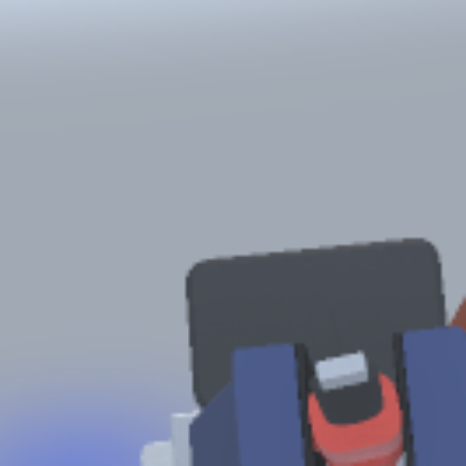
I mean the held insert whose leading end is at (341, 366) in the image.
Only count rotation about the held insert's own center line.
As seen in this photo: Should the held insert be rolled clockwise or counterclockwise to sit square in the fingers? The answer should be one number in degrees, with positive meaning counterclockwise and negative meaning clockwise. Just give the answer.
-7
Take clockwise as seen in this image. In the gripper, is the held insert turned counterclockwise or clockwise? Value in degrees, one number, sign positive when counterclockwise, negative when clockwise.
7
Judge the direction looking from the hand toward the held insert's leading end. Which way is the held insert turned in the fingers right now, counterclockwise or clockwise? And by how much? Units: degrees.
clockwise, 7°
